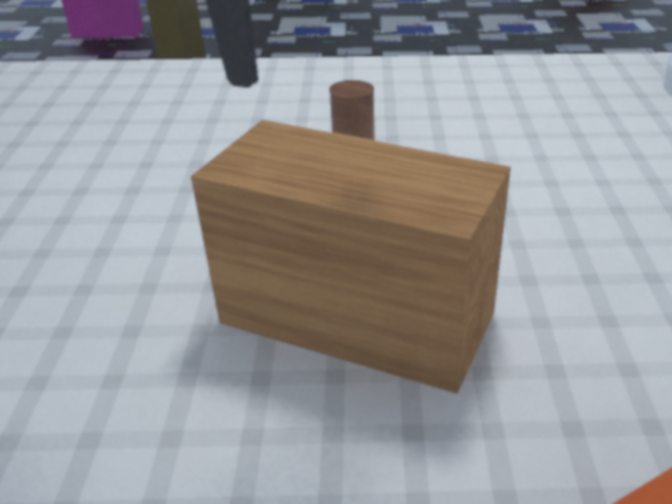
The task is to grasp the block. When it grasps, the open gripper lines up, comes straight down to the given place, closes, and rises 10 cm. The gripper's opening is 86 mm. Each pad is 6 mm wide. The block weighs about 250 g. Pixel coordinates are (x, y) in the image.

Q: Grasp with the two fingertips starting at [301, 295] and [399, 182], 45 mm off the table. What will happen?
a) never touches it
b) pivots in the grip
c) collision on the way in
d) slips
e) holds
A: e
